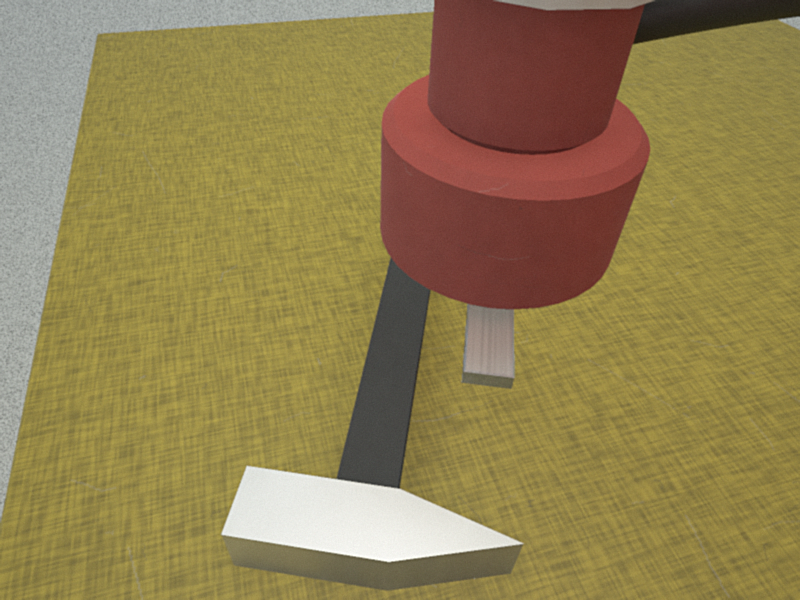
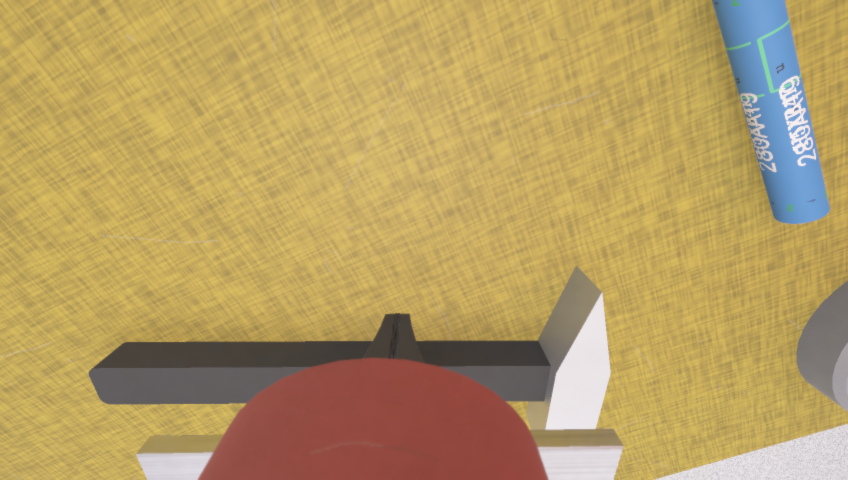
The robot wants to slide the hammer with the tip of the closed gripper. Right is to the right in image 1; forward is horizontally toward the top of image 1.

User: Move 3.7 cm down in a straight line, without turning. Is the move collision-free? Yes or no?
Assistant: No
